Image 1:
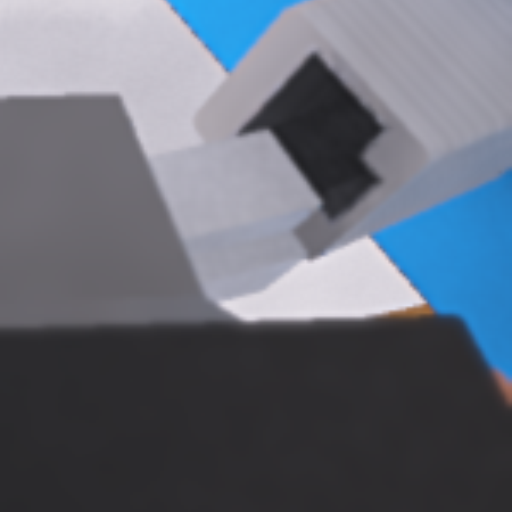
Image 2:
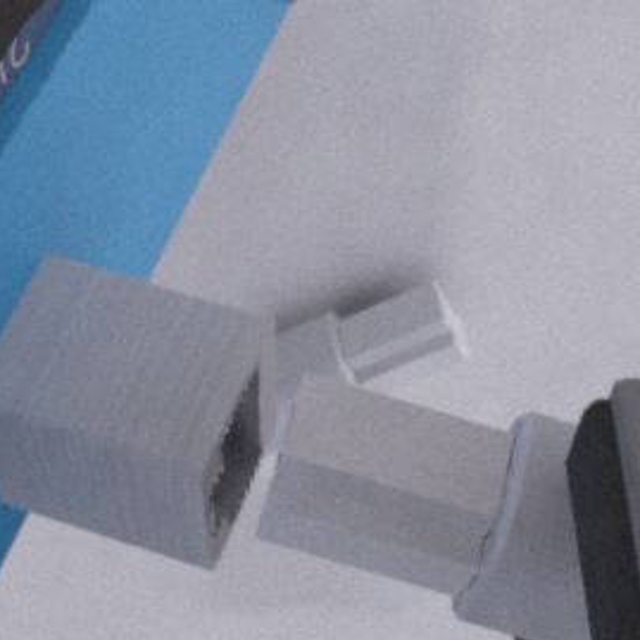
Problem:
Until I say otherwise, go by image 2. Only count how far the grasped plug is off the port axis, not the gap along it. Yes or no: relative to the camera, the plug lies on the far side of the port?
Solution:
No
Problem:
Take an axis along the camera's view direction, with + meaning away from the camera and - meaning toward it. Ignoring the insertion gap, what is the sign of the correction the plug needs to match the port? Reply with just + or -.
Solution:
+
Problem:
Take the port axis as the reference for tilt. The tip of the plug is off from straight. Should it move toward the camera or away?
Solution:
away
